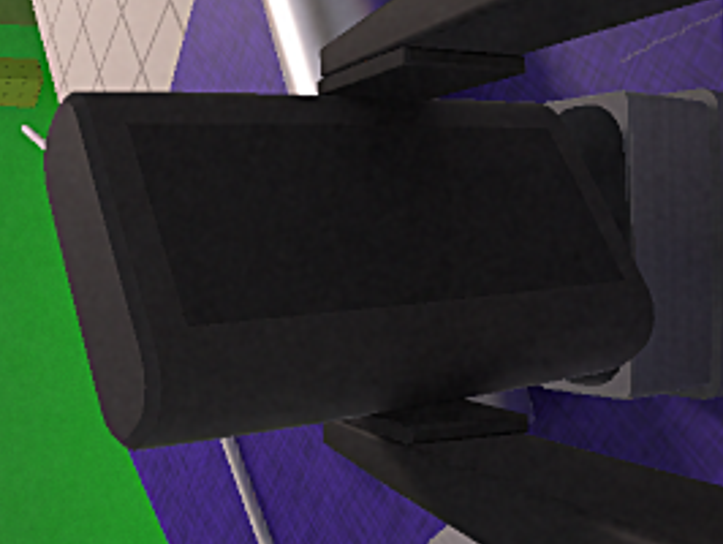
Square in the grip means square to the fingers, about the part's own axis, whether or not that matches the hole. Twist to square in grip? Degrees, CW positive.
+32°
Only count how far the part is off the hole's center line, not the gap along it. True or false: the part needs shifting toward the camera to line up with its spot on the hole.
False
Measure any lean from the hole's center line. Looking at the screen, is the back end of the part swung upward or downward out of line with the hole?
downward
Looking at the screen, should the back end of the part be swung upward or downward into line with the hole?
upward
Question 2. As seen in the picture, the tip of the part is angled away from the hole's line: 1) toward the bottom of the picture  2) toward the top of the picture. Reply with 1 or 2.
2
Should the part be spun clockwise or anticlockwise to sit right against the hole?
clockwise
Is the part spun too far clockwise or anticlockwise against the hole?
anticlockwise
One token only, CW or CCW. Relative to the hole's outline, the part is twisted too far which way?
CCW
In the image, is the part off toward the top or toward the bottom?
Top
